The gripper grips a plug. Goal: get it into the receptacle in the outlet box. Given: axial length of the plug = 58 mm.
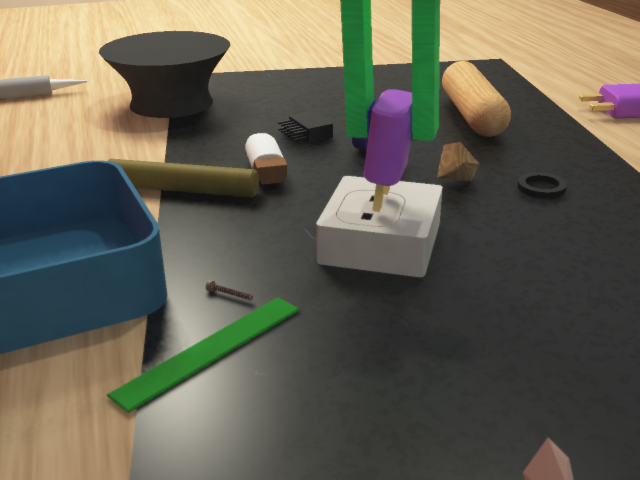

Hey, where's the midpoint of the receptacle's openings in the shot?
[371, 207]
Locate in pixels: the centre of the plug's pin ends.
[381, 200]
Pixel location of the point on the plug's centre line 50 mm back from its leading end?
[393, 115]
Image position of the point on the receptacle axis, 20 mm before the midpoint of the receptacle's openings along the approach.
[372, 173]
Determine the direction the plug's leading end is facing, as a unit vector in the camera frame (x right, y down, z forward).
[-0.09, 0.86, 0.51]
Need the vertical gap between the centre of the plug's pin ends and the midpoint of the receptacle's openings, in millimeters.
3.1 mm
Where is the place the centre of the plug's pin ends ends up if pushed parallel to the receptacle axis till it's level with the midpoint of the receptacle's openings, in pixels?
[380, 205]
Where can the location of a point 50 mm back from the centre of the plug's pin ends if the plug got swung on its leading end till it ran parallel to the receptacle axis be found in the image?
[383, 113]
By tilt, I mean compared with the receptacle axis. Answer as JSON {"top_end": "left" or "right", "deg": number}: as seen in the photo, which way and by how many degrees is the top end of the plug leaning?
{"top_end": "right", "deg": 6}
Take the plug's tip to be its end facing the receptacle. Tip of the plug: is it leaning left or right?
Left.
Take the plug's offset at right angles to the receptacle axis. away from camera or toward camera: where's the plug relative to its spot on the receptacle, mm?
away from camera, 2.2 mm
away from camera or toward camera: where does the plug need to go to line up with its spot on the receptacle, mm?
toward camera, 2.2 mm
